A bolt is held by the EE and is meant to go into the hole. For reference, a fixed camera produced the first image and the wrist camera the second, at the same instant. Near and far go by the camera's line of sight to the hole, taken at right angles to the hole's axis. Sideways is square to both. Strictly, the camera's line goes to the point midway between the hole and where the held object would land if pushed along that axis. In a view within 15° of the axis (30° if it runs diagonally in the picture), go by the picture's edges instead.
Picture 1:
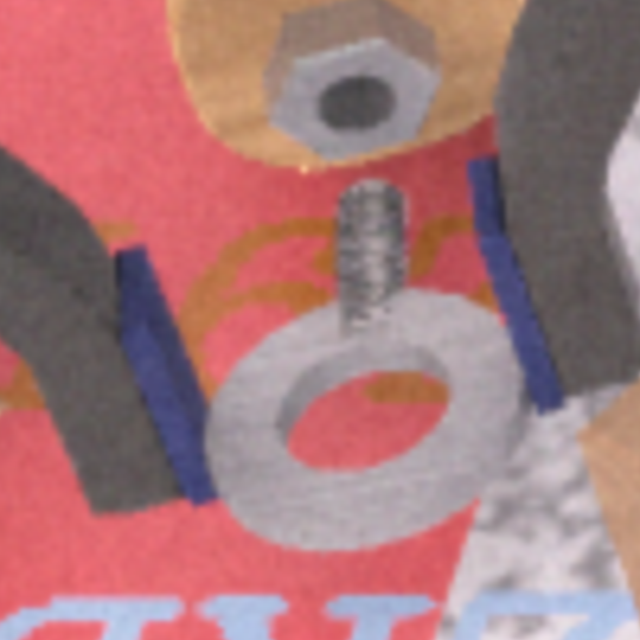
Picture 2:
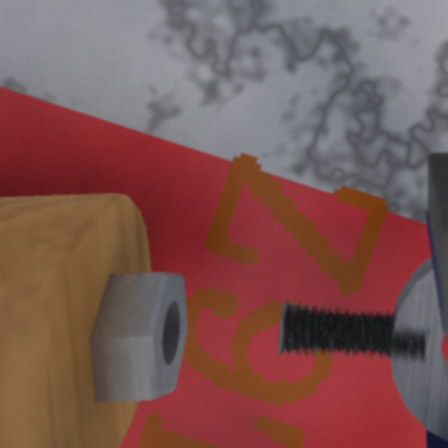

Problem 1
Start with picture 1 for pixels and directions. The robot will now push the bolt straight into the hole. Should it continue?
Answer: No. Swing the bolt's rear end 6 degrees right, pivoting on its tip. Then slide it straight in.
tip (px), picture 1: [372, 202]
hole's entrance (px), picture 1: [356, 103]
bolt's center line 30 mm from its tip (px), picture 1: [368, 505]
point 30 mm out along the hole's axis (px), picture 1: [399, 387]
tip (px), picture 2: [281, 327]
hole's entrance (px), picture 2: [171, 332]
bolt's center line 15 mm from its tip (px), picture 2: [432, 337]
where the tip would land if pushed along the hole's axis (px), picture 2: [171, 331]
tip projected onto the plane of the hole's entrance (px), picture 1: [357, 103]
